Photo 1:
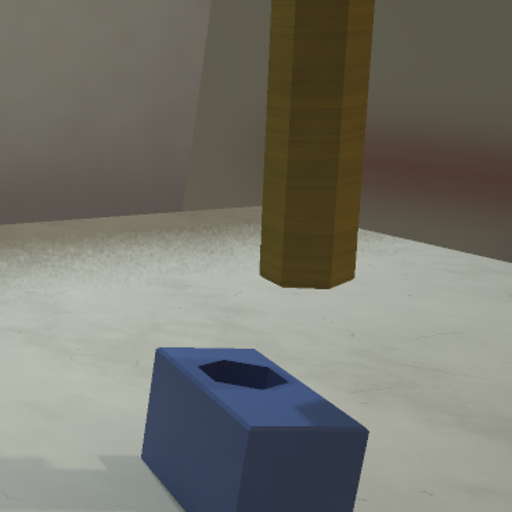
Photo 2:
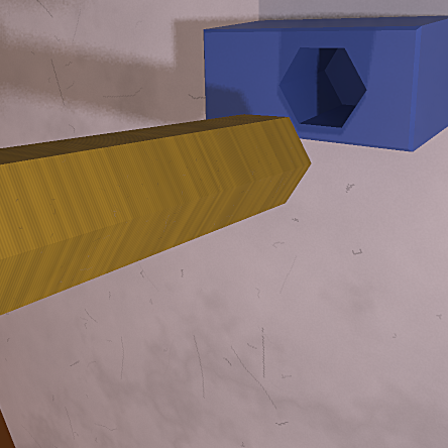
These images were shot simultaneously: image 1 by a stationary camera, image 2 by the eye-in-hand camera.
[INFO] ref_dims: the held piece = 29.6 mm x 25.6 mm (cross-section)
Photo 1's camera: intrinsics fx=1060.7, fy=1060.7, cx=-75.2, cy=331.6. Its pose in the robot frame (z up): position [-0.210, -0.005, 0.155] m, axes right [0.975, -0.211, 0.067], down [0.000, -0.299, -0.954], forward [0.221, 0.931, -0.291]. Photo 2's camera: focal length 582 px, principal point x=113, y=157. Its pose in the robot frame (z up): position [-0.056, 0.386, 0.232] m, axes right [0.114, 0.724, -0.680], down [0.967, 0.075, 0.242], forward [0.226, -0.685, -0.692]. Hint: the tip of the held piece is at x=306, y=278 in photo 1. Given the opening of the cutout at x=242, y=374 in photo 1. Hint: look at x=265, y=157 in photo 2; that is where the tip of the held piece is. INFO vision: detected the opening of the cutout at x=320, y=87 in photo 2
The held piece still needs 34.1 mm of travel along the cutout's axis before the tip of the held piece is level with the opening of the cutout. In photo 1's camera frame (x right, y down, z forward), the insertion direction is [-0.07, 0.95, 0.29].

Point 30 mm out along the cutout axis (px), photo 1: x=256, y=288
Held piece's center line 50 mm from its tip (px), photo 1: x=315, y=125
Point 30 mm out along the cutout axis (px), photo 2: x=277, y=103
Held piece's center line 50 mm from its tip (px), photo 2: x=164, y=183
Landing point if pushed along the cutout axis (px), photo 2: x=315, y=133
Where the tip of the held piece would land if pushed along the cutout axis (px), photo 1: x=288, y=376

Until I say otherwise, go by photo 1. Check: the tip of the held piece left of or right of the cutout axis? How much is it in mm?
Right, 15 mm

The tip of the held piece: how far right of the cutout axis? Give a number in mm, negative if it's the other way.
+15

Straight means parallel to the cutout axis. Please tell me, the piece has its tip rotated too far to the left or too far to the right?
Too far to the right.

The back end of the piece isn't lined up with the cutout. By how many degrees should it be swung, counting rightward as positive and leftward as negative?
+6°

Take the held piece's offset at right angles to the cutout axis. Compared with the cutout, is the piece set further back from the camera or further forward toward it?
Further back

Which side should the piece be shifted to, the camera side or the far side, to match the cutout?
The camera side, 6 mm.

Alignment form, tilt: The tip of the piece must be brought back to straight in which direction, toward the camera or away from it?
The tip must be brought back 3° toward the camera.

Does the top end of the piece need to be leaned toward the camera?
No

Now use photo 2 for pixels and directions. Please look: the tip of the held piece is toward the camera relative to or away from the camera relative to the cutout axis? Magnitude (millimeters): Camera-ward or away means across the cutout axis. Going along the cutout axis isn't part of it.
Away, 9 mm
